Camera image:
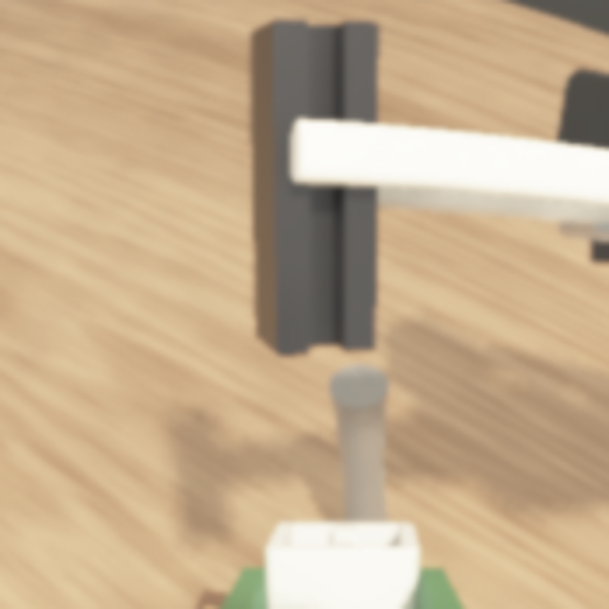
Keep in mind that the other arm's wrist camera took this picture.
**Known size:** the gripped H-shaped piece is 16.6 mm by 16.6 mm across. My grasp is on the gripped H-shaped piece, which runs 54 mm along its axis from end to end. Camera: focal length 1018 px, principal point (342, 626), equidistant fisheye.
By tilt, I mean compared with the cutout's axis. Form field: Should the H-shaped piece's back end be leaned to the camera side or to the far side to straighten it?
The back end should be leaned 12° to the far side.

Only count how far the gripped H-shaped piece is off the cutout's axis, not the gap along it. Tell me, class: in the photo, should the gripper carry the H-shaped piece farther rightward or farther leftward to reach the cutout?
It should carry it farther rightward.

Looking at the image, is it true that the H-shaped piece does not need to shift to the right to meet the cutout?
No

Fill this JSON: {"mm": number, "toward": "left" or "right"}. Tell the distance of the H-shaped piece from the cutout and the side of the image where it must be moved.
{"mm": 5.0, "toward": "right"}
